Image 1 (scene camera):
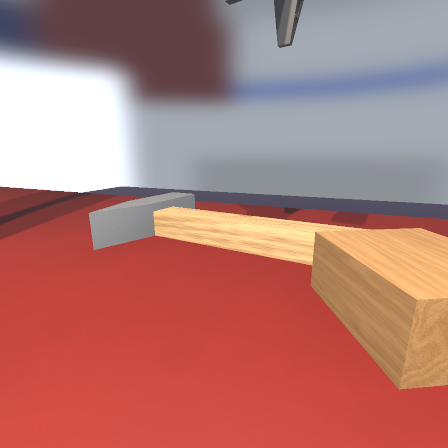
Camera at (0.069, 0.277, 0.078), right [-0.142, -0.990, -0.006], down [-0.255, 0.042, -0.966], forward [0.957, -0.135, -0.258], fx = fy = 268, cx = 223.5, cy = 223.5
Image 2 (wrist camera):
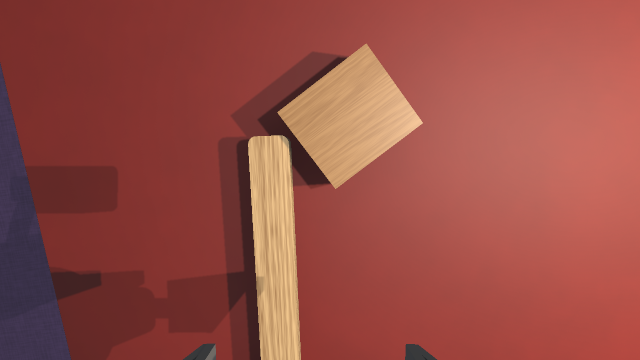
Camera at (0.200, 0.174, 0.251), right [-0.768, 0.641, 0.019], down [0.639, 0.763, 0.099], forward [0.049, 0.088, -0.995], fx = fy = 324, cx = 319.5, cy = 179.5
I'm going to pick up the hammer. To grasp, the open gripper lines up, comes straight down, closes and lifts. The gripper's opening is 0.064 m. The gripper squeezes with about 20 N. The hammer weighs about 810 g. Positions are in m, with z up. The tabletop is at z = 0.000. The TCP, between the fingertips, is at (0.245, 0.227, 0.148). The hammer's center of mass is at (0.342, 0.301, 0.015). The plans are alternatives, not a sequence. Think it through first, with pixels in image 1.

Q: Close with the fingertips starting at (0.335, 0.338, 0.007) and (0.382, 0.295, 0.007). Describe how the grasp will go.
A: Open fingertips: (124, 227) and (171, 215)
Their height above the table: 0.007 m
Way in: a finger hits the hammer at (122, 203).
Answer: A finger hits the hammer on the way in.

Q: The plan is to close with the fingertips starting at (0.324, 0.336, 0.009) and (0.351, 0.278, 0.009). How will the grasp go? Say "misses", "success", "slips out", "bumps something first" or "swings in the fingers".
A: Open fingertips: (124, 227) and (186, 218)
Their height above the table: 0.009 m
Way in: a finger hits the hammer at (123, 206).
Answer: bumps something first
